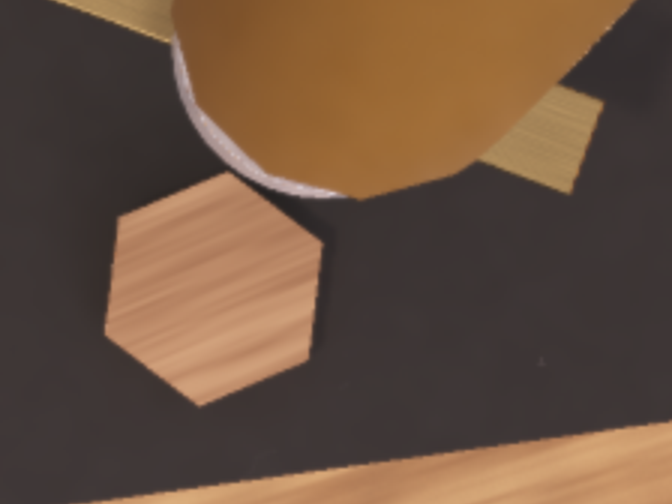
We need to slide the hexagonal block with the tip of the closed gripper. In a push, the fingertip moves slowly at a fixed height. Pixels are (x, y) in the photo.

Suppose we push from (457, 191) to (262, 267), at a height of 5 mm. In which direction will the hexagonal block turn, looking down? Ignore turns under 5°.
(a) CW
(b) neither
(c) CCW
b
